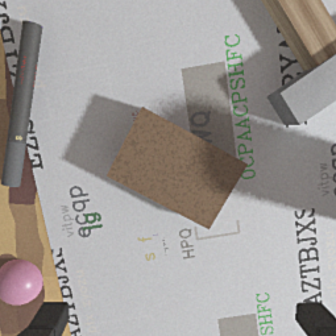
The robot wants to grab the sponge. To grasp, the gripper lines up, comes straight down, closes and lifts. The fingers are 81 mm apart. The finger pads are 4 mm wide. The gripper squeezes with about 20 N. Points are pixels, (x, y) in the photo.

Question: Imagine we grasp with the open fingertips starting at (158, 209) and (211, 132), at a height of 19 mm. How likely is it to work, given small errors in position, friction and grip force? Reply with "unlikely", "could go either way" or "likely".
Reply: likely
